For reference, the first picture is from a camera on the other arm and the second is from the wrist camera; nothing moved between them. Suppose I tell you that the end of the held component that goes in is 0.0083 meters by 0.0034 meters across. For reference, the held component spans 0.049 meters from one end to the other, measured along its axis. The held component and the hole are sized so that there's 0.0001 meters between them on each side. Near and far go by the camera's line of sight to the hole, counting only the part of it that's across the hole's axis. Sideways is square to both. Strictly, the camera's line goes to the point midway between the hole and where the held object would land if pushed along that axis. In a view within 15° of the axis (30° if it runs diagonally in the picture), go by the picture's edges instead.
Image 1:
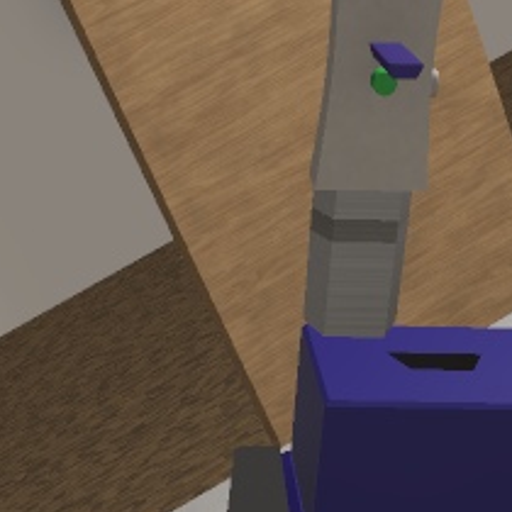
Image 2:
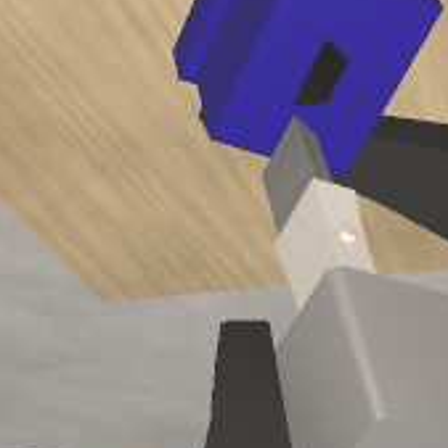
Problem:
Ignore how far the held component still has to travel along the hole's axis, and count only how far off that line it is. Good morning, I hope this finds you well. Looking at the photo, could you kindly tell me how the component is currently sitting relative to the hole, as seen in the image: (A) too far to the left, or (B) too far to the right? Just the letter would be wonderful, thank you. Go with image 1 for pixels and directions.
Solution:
A
